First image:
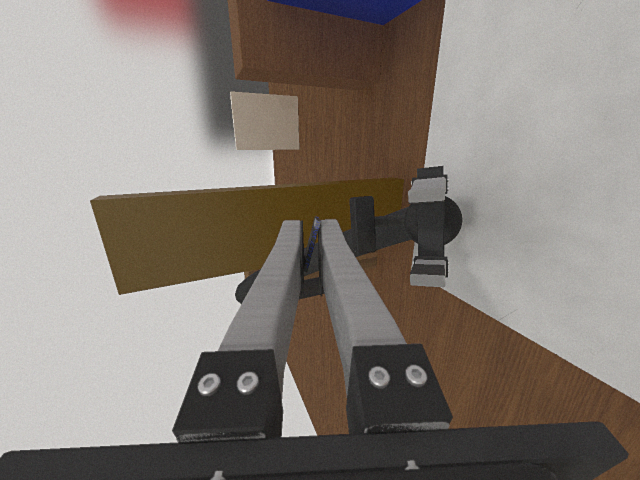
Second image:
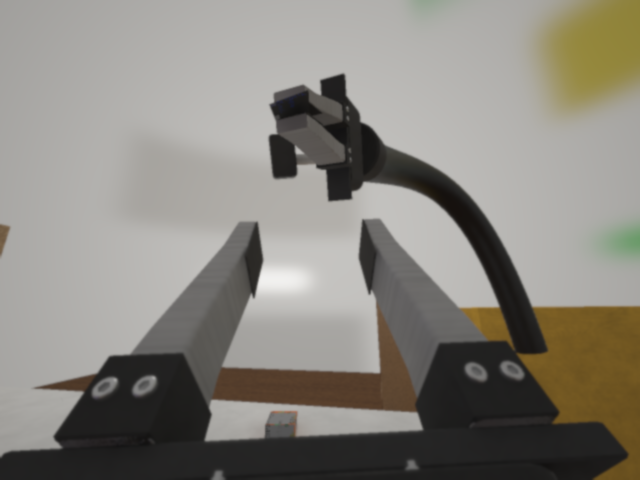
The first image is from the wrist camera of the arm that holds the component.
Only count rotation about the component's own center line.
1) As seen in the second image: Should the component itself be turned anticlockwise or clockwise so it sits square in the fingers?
Clockwise
